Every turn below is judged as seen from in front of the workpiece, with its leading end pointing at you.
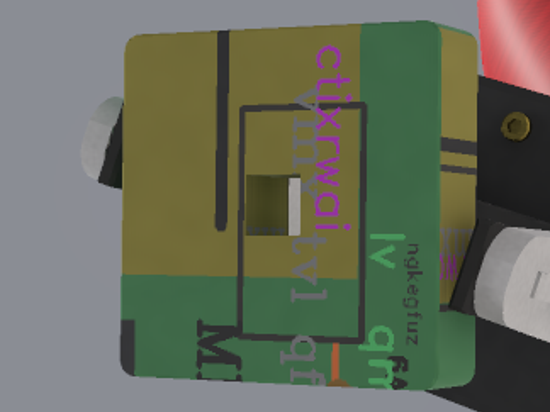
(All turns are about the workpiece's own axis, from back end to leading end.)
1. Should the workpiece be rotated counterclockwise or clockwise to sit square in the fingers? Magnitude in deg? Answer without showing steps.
Clockwise, 17.2°
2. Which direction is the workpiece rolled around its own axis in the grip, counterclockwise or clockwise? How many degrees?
Counterclockwise, 17.2°
